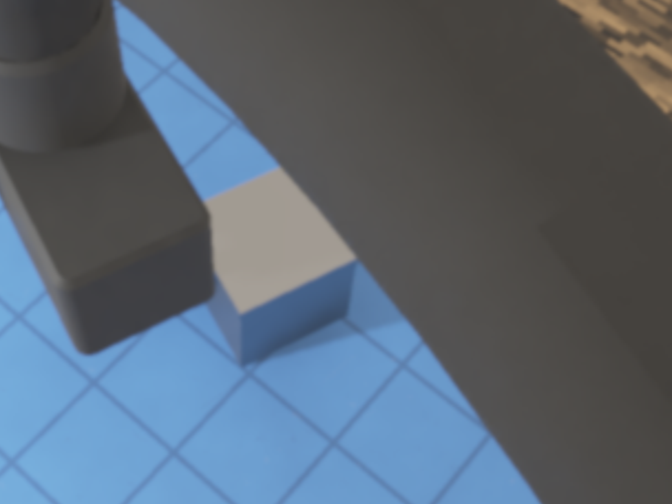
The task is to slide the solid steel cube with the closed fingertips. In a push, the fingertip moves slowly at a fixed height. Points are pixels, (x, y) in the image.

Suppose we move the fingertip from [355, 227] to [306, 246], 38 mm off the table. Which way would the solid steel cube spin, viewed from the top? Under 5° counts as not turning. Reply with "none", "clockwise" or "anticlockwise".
none
